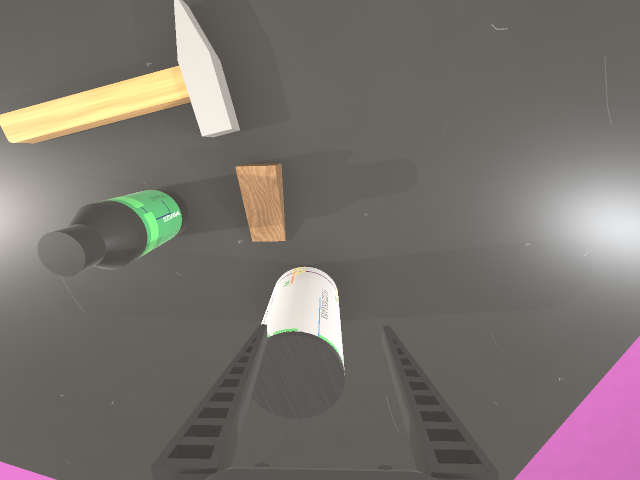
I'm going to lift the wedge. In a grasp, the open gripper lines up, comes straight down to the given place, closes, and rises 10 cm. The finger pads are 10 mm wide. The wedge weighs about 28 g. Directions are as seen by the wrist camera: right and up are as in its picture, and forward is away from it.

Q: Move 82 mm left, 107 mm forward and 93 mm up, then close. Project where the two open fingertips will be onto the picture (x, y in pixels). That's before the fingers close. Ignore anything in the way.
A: (196, 194) and (267, 194)

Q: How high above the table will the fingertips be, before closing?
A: 13 mm

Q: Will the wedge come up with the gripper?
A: No.

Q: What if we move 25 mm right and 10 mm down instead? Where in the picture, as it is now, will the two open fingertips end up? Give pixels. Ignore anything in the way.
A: (312, 349) and (427, 351)

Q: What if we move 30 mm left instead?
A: (212, 331) and (327, 333)

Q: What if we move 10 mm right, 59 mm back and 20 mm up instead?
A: (267, 323) and (441, 326)

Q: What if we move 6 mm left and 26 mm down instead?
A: (256, 377) and (371, 379)
